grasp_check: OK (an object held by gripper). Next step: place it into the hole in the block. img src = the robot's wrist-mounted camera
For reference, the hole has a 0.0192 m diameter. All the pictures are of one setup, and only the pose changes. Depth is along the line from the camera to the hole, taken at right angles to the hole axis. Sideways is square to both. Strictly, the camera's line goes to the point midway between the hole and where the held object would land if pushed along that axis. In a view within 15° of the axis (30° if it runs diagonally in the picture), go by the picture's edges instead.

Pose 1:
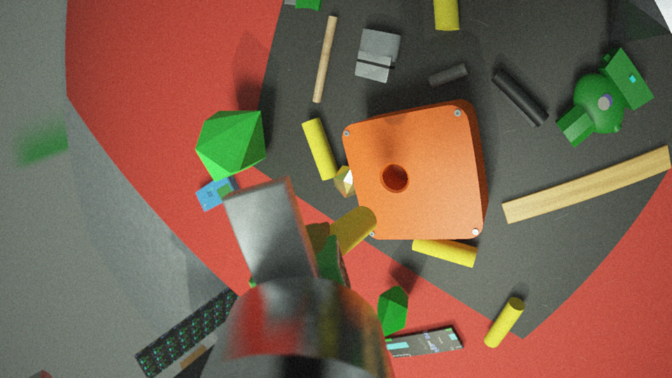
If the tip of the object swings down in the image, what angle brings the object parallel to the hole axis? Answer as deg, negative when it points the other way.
-4
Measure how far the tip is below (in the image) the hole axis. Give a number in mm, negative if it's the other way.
+10
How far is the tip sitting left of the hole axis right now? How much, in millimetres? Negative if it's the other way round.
0
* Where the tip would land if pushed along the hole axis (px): [392, 191]

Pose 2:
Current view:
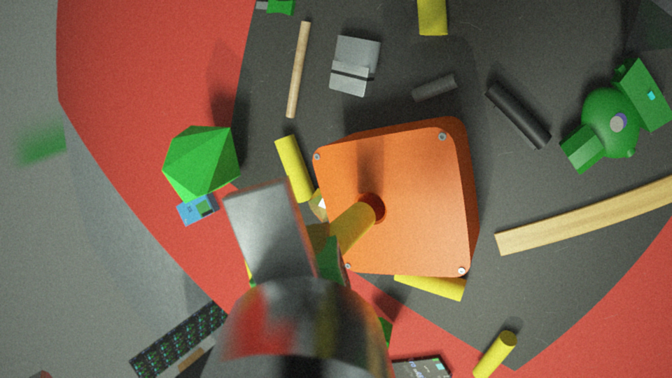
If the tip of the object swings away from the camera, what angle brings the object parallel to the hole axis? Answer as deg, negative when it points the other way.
0
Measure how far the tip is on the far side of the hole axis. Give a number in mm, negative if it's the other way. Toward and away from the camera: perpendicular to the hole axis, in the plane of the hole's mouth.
0
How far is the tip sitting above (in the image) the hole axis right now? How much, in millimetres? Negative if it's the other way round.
0
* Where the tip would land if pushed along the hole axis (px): [369, 208]

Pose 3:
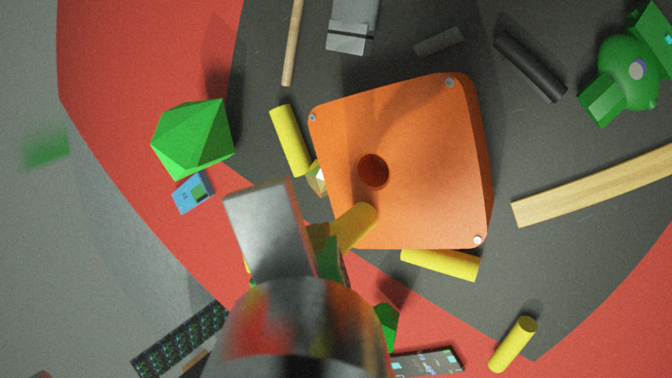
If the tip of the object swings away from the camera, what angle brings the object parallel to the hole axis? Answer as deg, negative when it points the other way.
+2
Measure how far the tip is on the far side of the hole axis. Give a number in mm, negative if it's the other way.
+22
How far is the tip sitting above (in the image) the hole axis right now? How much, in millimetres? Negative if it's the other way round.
-17
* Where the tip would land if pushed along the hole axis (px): [365, 214]
